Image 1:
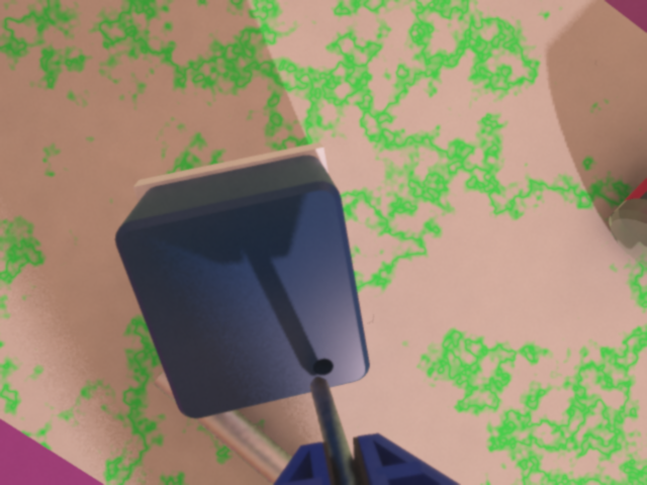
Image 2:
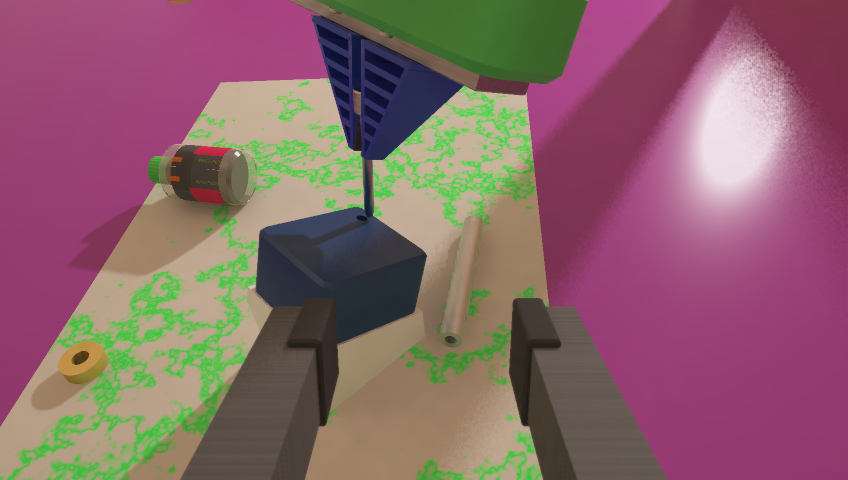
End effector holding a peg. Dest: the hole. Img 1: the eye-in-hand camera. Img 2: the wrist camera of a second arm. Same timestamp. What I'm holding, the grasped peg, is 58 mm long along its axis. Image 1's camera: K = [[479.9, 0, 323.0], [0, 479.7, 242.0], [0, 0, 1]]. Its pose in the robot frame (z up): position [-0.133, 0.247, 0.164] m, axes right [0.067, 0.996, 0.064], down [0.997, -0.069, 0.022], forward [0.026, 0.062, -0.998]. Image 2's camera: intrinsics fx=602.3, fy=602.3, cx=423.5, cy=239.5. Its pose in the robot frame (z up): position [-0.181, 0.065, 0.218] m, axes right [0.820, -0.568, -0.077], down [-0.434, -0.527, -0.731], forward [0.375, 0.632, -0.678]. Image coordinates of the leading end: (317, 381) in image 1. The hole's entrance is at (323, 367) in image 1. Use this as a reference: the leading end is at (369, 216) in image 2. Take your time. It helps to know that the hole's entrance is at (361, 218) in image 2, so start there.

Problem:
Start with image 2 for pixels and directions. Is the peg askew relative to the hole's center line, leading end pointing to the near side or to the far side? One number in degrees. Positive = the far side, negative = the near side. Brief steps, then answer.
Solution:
Leading end at (369, 216)
20 mm back along its center line: (367, 175)
If it were straight, that would be at (376, 174)
The difference has a component of 1.8 px to the near side
At about 0.92 px/mm, that's 1.8 / 0.92 = 2.0 mm
Its rear end leans asin(2.0 / 20) = 6° that way, so its leading end points to the far side
=> 6

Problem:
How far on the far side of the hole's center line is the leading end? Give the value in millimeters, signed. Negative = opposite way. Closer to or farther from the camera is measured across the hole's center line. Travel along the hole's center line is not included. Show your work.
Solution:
Image 2: leading end at (369, 216), hole at (361, 218)
Image 1: leading end at (317, 381), hole at (323, 367)
Let g be the gap along the axis, d the offset away from image 2's camera, and s the offset to the right in image 2
s ≈ 3.2 mm
In image 2 it looks 1.4 mm out along the axis: 0.89 g + 0.45 d = 1.4
In image 1 it looks -2.1 mm across the axis (right is positive): 0.73 d - 0.69 s = -2.1
Solving: g = 1.5 mm, d = 0.1 mm
=> 0.1

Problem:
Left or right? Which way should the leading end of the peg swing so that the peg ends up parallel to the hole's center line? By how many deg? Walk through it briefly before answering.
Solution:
Leading end at (369, 216)
20 mm back along its center line: (367, 175)
If it were straight, that would be at (376, 174)
The difference has a component of 8.3 px left
At about 2.38 px/mm, that's 8.3 / 2.38 = 3.5 mm
Its rear end leans asin(3.5 / 20) = 10° that way, so its leading end points right
=> 10° left
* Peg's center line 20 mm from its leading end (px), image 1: (330, 426)
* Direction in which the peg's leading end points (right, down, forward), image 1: [-0.14, -0.18, 0.97]
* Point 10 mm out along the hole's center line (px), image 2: (365, 197)
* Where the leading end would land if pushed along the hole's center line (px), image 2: (369, 219)
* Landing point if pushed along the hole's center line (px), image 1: (317, 377)

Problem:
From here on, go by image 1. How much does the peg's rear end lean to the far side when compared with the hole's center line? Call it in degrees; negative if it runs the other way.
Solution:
-11

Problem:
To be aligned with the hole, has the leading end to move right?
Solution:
Yes

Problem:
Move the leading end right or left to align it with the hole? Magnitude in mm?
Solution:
2.0 mm right
